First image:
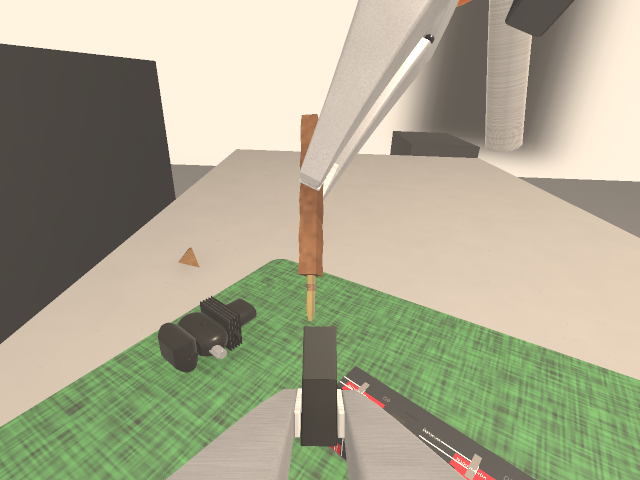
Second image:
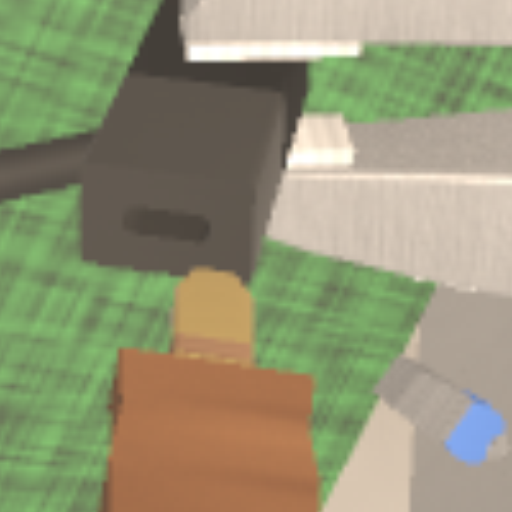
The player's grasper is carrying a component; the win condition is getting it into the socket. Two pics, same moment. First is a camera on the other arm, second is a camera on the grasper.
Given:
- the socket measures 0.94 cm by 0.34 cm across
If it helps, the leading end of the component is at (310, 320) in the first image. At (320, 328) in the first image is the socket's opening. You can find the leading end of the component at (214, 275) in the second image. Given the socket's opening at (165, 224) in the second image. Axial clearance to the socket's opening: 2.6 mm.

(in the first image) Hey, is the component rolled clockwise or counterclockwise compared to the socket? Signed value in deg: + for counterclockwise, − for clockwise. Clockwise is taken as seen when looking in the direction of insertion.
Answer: -9
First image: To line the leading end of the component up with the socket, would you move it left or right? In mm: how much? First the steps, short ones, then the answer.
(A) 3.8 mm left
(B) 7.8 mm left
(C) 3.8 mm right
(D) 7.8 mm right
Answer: Tip at (310, 320), socket at (320, 328)
Gap along the axis ≈ 2.6 mm
Pushed straight in, it lands at (310, 327)
Its miss has a component of 9.4 px left
Scale that way ≈ 2.47 px/mm
Offset = 9.4 / 2.47 = 3.8 mm
So: C
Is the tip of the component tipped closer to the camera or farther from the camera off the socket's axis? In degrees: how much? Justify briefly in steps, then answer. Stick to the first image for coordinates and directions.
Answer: Tip at (310, 320)
50 mm back along its center line: (312, 199)
If it were straight, that would be at (313, 206)
The difference has a component of 9.1 px closer to the camera
At about 1.0 px/mm, that's 9.1 / 1.0 = 9.1 mm
Its rear end leans asin(9.1 / 50) = 10° that way, so its tip points farther from the camera
So: 10° farther
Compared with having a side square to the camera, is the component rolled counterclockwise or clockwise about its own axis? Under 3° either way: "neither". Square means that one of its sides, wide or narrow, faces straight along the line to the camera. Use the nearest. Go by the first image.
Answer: Clockwise
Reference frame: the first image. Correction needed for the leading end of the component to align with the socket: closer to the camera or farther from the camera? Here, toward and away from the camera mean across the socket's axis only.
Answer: Farther
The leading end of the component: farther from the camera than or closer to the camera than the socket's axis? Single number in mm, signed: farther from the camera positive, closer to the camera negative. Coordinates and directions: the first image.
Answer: -5.8
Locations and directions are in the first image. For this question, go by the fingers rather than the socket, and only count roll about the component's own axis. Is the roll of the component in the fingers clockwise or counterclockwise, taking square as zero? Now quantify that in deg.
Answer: 9° clockwise
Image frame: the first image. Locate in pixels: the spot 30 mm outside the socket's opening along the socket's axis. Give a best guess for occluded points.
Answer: (320, 258)
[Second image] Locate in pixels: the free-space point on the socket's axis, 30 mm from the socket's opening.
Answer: (92, 412)
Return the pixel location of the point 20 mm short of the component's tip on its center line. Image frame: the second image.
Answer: (210, 405)
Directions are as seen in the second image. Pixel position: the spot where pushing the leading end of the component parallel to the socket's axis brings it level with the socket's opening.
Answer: (219, 260)
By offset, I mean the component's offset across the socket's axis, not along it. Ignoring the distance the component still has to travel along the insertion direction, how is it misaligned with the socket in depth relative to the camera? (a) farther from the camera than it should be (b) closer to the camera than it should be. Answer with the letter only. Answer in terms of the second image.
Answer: a
